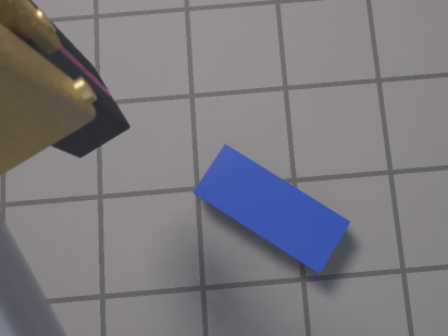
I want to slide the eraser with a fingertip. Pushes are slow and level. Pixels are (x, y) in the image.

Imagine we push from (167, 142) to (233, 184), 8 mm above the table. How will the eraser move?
It slides along with almost no turn.
